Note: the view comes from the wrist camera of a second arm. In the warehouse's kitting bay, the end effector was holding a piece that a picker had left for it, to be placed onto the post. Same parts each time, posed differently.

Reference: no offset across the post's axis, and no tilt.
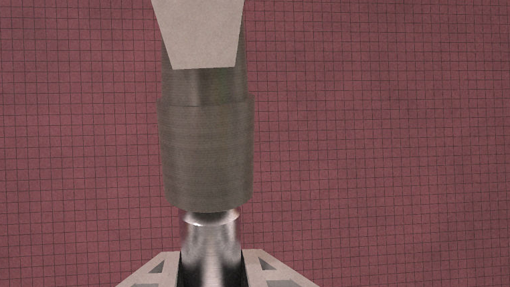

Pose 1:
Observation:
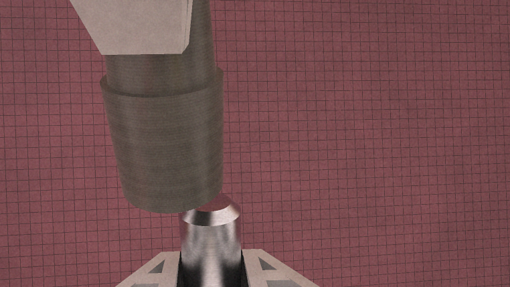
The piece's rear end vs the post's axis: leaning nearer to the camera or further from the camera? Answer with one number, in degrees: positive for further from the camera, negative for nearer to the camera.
-11.6
